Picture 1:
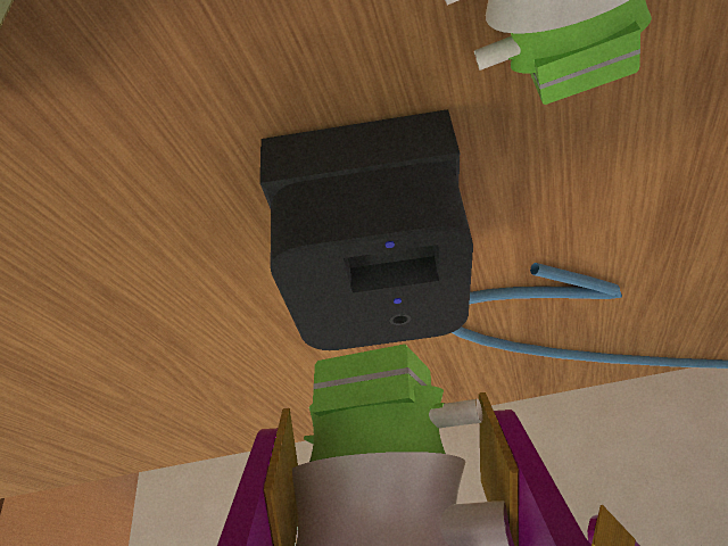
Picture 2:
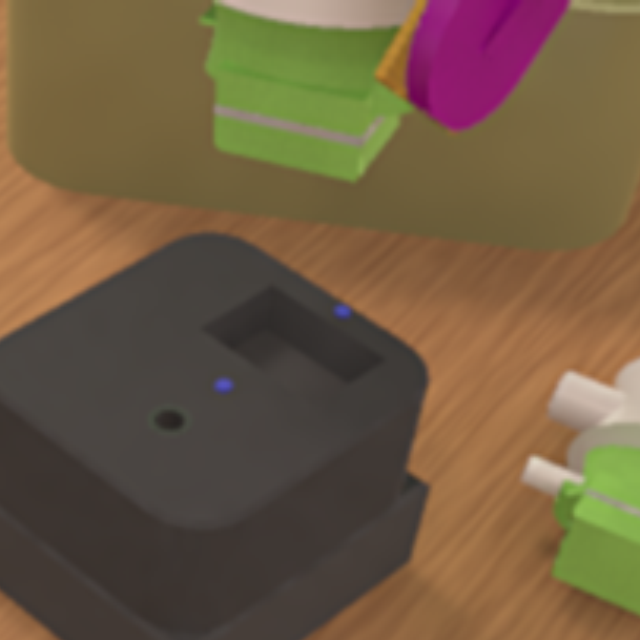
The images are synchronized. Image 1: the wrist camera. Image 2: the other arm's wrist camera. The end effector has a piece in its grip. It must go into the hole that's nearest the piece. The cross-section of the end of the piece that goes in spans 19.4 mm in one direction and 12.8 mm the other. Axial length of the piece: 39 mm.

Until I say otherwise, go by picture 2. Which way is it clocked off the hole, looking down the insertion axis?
Counterclockwise
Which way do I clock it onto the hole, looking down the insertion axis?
Clockwise
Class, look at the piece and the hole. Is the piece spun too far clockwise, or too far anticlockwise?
anticlockwise
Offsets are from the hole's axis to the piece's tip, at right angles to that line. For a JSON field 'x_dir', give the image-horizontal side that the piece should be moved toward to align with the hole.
right
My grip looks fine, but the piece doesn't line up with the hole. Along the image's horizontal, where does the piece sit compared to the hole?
To the left of it.
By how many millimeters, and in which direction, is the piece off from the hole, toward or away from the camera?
7.6 mm away from the camera
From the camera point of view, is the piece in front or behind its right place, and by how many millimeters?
Behind, 7.6 mm
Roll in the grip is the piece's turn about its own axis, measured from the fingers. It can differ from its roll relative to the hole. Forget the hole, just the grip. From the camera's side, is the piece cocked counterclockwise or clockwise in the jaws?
counterclockwise
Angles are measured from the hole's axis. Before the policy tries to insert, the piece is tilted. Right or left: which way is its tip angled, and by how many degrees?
Right, 5 degrees
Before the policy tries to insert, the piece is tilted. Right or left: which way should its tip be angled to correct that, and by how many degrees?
Left, 5 degrees
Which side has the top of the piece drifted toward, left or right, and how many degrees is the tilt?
Left, 5°
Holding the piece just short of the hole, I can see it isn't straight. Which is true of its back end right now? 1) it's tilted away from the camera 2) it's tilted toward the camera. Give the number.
1
